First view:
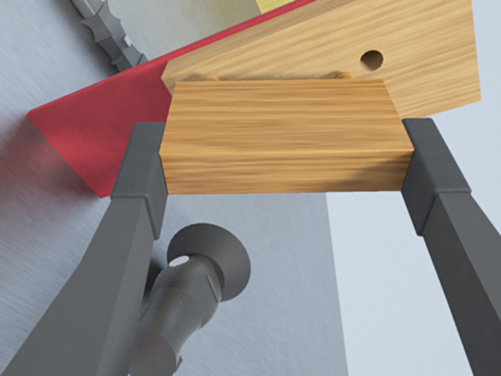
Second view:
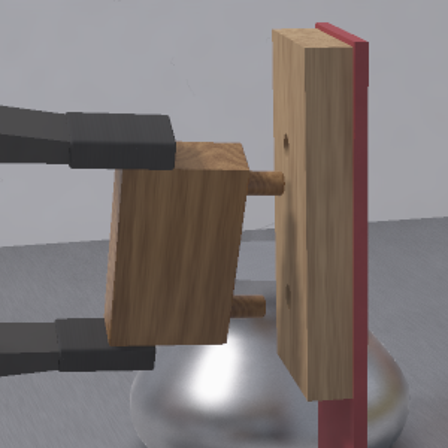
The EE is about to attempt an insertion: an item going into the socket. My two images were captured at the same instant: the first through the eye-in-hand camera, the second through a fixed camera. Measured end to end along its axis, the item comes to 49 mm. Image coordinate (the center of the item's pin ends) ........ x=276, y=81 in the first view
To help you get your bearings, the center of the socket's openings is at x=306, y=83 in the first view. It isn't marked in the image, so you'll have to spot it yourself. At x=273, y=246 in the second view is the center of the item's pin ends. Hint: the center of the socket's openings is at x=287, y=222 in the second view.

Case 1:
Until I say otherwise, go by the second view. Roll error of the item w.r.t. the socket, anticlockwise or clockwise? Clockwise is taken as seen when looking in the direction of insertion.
clockwise
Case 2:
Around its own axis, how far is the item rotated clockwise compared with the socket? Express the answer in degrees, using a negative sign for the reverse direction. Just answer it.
+22.7
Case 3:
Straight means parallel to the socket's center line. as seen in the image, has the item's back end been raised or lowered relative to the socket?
it's been raised.
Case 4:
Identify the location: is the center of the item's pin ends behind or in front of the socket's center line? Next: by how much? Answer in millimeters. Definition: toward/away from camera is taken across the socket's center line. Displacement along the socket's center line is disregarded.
behind, 8.3 mm
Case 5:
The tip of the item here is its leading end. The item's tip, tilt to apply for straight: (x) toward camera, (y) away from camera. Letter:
x
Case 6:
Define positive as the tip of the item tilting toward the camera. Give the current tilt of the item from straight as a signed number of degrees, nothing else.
-2.9
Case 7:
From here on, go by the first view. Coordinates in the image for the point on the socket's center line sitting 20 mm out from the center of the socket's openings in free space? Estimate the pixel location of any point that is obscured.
x=307, y=114
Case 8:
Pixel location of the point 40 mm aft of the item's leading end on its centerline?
x=283, y=152
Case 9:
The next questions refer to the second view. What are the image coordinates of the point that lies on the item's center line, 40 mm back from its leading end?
x=144, y=246
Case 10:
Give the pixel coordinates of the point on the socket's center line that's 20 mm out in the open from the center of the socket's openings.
x=222, y=225
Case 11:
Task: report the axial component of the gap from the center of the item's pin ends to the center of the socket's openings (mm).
3.4 mm
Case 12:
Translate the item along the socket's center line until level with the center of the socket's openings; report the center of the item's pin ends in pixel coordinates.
x=283, y=246
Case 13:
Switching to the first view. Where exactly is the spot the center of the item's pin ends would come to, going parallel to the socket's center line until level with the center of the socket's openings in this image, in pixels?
x=276, y=76
